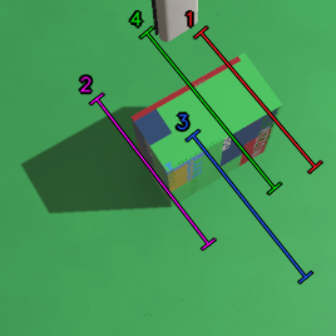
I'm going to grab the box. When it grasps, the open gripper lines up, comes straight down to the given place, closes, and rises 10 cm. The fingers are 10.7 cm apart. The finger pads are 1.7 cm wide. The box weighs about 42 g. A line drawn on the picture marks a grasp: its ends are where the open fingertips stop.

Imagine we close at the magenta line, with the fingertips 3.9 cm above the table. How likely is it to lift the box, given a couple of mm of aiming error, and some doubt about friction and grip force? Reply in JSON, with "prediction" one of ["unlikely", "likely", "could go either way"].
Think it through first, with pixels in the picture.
Open fingertips: (96, 99) and (208, 244)
Way in: clear.
The fingers overlap it by 2.5 cm from their tips.
Width at the pads: 3.6 cm
Once gripped, the pads press on it head-on.
Weight: about 42 g
Center of mass: (205, 135), 3.5 cm horizontally from the middle of where it's gripped
The pads can hold that.
Answer: {"prediction": "likely"}
